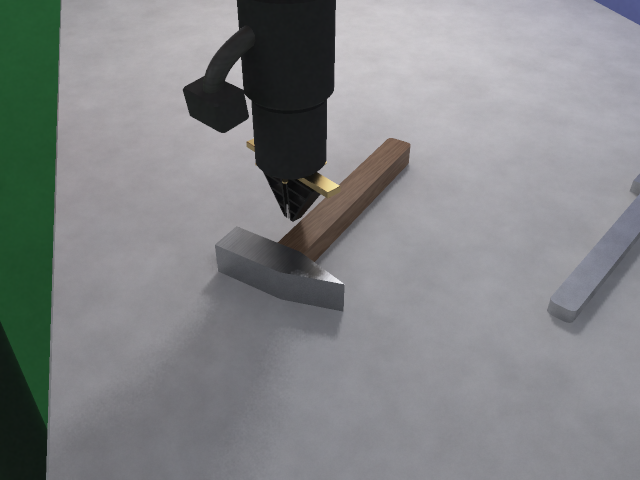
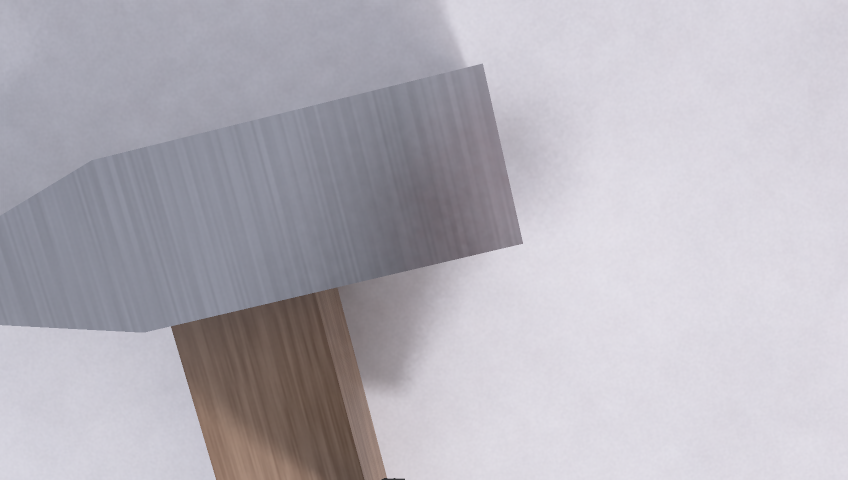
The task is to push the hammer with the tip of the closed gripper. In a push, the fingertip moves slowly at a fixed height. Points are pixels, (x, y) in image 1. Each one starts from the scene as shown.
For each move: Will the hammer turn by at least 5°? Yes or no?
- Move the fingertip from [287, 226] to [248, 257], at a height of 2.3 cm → Yes
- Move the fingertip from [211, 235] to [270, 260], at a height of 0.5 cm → No
